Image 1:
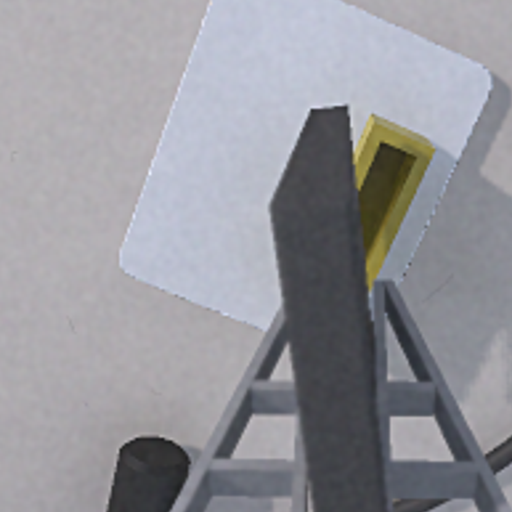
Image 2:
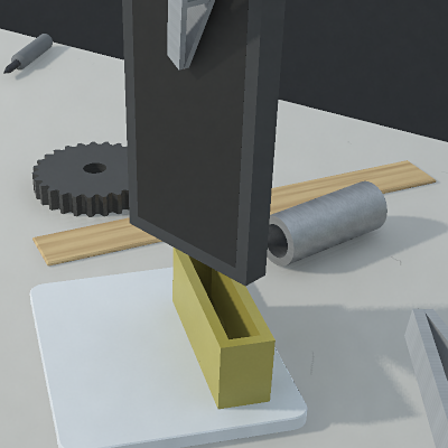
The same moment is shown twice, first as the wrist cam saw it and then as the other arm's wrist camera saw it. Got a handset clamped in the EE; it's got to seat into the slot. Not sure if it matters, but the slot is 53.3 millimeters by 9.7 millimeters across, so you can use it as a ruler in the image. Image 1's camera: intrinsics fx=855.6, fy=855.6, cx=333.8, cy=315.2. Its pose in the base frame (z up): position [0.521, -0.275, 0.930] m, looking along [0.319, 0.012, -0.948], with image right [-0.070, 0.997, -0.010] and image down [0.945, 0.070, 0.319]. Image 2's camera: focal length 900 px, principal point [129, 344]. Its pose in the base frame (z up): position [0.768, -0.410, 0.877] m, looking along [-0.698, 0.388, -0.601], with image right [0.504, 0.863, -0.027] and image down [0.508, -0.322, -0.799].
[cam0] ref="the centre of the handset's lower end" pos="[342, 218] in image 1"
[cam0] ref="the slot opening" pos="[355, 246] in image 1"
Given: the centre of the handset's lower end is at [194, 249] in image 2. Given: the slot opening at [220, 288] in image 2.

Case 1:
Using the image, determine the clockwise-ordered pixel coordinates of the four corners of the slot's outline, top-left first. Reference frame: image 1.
[381, 140], [417, 156], [331, 344], [297, 330]
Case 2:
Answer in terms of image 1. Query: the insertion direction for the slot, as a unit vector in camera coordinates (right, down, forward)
[0.01, -0.32, 0.95]
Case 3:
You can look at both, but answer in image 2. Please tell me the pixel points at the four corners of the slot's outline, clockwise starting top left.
[184, 248], [212, 245], [260, 335], [228, 339]
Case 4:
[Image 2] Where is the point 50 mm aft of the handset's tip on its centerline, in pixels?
[196, 97]
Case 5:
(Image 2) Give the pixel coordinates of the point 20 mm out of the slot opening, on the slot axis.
[222, 233]
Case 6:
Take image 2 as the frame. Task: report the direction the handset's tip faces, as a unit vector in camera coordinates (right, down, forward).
[0.03, 0.80, 0.60]
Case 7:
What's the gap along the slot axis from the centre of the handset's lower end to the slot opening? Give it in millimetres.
11 mm
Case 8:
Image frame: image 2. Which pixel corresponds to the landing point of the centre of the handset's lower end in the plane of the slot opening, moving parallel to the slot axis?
[193, 279]
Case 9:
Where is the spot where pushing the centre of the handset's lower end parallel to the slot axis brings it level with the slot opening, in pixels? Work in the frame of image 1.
[342, 209]
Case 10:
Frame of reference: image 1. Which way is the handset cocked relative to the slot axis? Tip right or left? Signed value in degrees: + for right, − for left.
0
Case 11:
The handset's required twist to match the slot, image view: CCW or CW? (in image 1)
CW
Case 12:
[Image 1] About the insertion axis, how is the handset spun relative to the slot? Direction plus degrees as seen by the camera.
CCW 30°
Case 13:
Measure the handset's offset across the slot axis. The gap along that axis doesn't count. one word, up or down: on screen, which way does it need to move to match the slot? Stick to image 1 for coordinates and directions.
down
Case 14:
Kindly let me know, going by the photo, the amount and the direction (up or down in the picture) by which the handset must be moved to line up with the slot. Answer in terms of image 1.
Down, 9 mm
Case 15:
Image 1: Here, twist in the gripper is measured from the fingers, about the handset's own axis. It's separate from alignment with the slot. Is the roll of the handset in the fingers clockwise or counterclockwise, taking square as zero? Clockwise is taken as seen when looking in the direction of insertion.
Counterclockwise
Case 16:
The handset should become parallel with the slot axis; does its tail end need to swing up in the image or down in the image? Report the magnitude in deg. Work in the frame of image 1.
0°
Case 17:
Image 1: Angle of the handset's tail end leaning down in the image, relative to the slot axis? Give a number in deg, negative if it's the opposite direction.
0
